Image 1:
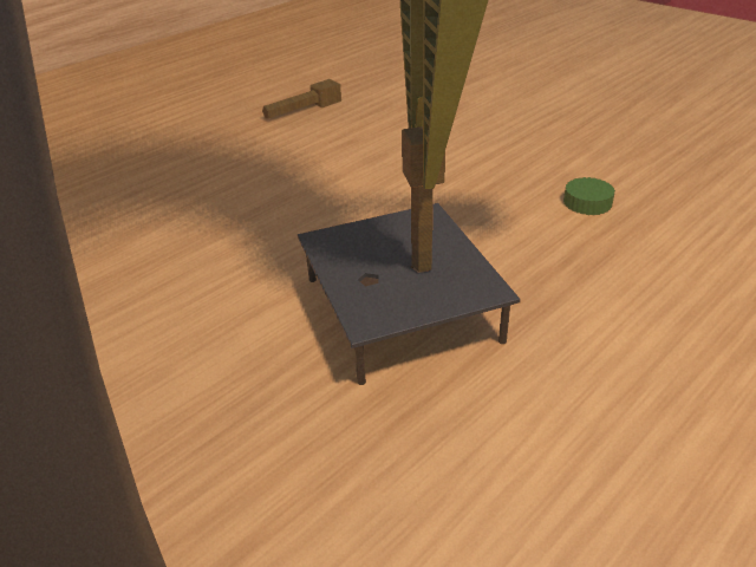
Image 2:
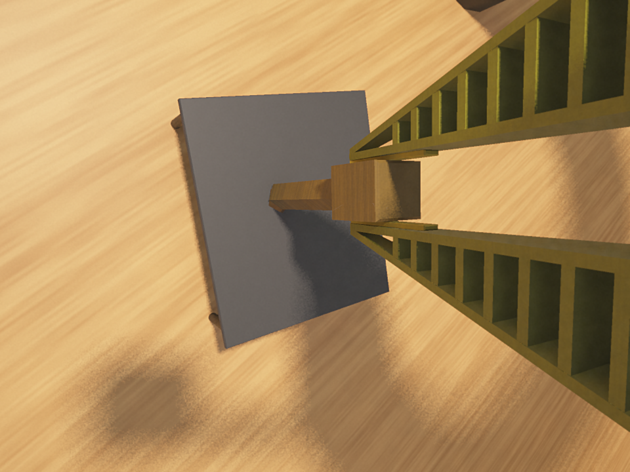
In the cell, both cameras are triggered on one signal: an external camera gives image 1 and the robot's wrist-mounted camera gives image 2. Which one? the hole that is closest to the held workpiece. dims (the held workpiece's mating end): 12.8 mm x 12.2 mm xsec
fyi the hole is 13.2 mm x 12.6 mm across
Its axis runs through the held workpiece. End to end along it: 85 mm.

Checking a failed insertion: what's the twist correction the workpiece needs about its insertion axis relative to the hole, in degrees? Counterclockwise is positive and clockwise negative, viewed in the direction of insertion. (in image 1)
8°

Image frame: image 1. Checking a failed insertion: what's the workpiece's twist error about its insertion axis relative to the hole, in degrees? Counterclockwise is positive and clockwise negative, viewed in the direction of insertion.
-8°

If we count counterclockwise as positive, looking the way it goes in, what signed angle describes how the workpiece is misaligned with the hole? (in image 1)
-8°

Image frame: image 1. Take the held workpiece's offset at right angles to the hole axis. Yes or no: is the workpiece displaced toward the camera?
Yes

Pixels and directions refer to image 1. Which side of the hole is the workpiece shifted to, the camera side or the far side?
The camera side, 2 mm.

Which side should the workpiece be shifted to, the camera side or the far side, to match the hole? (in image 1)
The far side, 2 mm.
